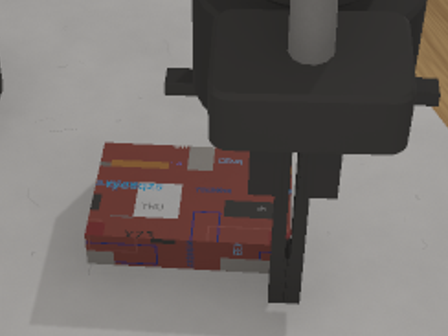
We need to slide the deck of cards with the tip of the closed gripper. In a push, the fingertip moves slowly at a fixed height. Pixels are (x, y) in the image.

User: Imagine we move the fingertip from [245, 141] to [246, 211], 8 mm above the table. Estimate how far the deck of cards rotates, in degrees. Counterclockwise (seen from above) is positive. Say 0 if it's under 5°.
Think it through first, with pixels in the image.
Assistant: In the image, it goes mostly down.
The center of mass is at [192, 205].
The push's line passes right of the center of mass.
Pushing down, right of the center of mass, turns it clockwise.
Answer: -30
